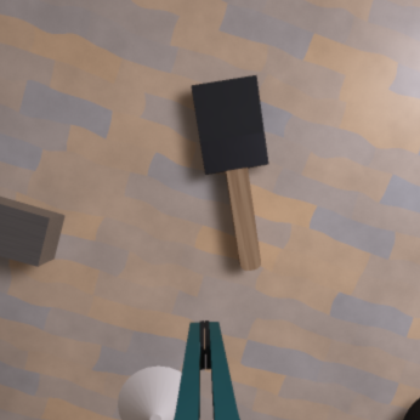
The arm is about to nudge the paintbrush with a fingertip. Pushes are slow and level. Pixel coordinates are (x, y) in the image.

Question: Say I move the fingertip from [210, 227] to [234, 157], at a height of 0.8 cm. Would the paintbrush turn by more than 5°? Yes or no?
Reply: No
